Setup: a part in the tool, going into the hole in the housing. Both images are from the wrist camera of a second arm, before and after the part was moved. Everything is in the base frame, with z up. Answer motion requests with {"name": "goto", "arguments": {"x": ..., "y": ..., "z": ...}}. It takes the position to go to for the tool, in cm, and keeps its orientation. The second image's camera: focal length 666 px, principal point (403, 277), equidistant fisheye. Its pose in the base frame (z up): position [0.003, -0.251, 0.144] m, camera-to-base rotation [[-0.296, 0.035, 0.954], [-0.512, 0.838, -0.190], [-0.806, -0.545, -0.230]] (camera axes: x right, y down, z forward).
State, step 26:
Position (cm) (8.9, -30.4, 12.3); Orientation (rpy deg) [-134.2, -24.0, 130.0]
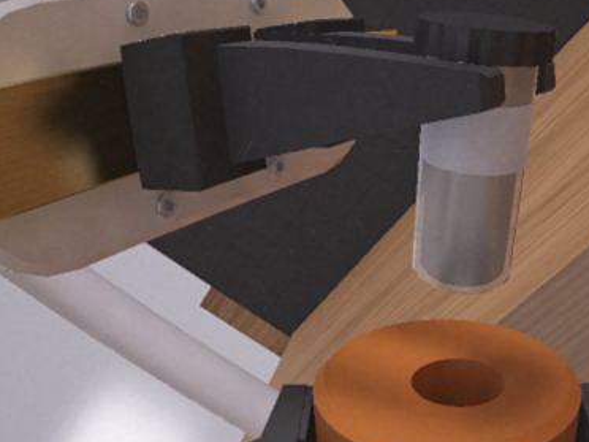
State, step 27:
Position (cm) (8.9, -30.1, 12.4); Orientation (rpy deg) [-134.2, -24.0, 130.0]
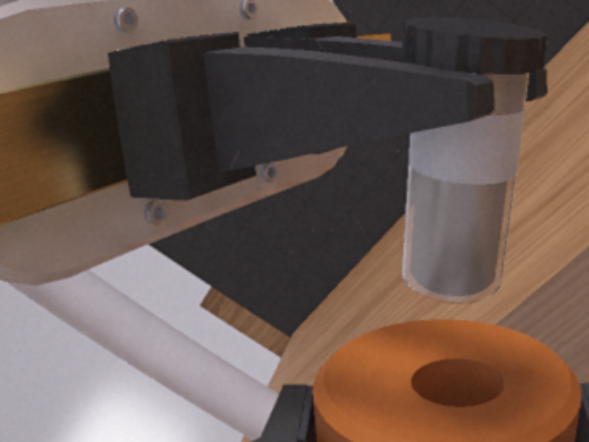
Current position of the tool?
(8.9, -30.1, 12.4)

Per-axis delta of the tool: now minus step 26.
(0.0, 0.3, 0.1)
